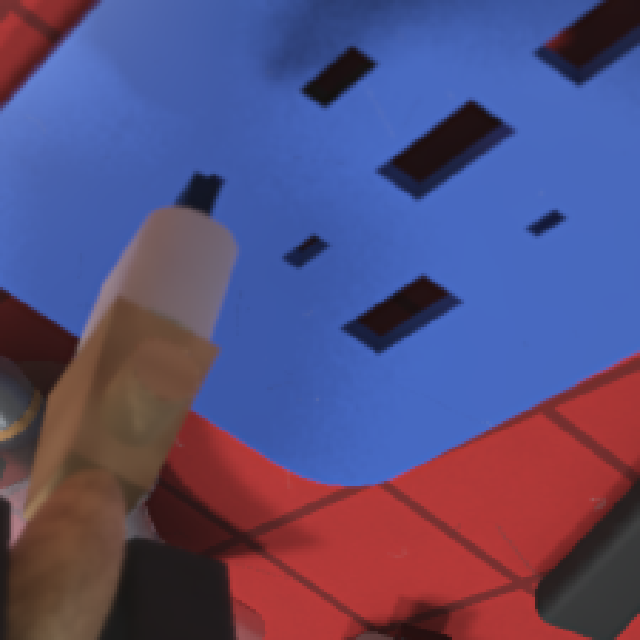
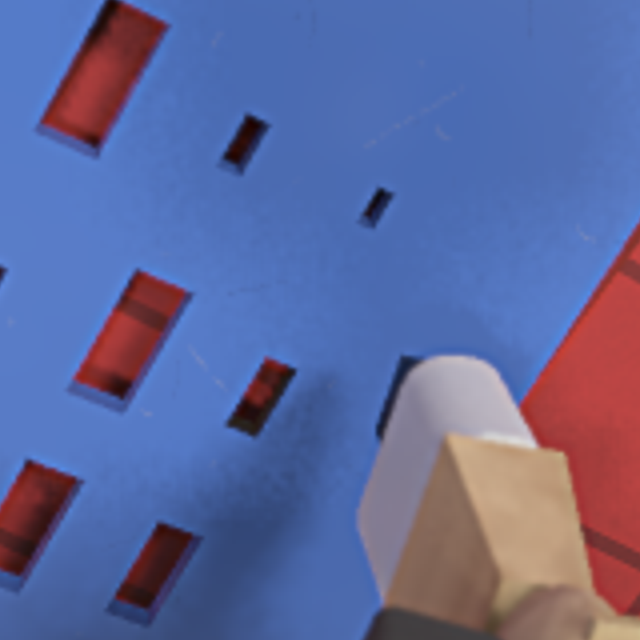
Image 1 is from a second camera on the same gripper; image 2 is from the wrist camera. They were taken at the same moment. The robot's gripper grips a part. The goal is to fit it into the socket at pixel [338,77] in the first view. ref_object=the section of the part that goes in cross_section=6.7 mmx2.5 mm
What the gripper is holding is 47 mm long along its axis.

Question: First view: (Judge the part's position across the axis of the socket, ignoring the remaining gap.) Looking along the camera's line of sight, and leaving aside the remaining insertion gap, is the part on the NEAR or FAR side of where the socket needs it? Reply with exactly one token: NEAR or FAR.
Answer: FAR
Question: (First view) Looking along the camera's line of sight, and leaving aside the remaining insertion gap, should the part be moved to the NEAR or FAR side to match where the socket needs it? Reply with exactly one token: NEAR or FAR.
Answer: NEAR
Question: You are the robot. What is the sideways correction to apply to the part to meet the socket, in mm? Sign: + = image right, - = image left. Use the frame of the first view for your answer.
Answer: +10 mm
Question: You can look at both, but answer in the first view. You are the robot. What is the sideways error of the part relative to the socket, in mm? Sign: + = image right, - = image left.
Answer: -10 mm
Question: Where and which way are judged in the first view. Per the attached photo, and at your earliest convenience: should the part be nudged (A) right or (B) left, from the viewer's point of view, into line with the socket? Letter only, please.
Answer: A
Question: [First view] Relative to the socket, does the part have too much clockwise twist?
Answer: No.
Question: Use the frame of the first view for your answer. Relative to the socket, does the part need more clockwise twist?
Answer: Yes.
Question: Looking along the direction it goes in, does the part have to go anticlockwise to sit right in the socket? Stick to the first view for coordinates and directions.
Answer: No
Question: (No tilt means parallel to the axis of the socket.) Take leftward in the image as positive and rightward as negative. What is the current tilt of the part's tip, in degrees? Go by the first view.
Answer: -3°
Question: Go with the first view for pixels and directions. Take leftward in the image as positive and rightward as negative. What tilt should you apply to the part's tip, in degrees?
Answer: 3°
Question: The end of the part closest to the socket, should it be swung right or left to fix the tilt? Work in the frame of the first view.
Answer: It should be swung left.
